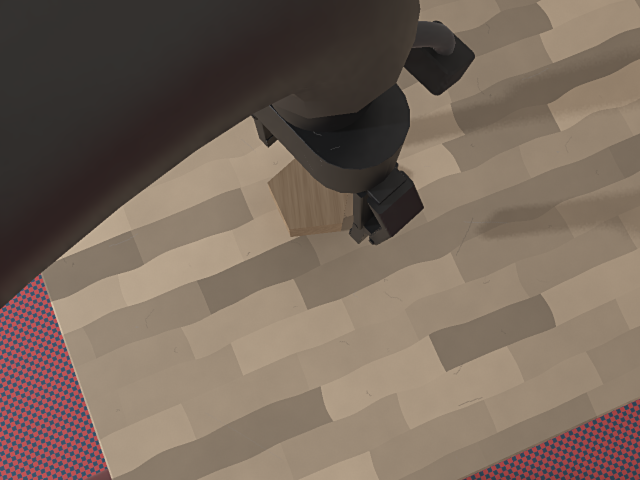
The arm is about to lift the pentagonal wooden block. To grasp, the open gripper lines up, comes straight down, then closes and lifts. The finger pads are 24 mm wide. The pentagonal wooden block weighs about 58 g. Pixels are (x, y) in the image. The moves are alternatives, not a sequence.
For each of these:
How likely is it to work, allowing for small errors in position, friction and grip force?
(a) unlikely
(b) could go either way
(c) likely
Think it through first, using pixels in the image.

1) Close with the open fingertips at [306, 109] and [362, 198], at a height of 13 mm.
Way in: clear.
The fingers overlap it by 18 mm from their tips.
They meet a corner or a slope.
That's too steep for friction to hold.
Answer: a

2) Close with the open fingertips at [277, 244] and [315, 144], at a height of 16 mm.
Way in: clear.
The fingers overlap it by 15 mm from their tips.
Width at the pads: 67 mm
Once gripped, the pads press on it head-on.
Weight: about 58 g
Center of mass: [311, 195], 12 mm horizontally from the middle of where it's gripped
The pads can hold that.
Answer: c

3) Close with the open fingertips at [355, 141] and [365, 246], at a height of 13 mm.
Way in: clear.
The fingers overlap it by 18 mm from their tips.
They meet a corner or a slope.
That's too steep for friction to hold.
Answer: a

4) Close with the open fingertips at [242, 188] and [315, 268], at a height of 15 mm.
Way in: clear.
The fingers overlap it by 16 mm from their tips.
They meet a corner or a slope.
That's too steep for friction to hold.
Answer: a

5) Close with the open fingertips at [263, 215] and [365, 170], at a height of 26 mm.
Way in: clear.
The fingers overlap it by 5 mm from their tips.
Width at the pads: 65 mm
Once gripped, the pads press on it head-on.
Weight: about 58 g
Center of mass: [311, 195], 2 mm horizontally from the middle of where it's gripped
The pads can hold that.
Answer: c

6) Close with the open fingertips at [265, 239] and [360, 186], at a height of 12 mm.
Way in: clear.
The fingers overlap it by 19 mm from their tips.
Width at the pads: 67 mm
Once gripped, the pads press on it head-on.
Weight: about 58 g
Center of mass: [311, 195], 12 mm horizontally from the middle of where it's gripped
The pads can hold that.
Answer: c

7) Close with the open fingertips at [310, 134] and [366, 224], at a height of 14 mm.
Way in: clear.
The fingers overlap it by 17 mm from their tips.
They meet a corner or a slope.
That's too steep for friction to hold.
Answer: a

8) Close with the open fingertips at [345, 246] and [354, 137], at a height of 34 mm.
Way in: clear.
Between the pads: nothing. They close 3 mm short of it.
Answer: a
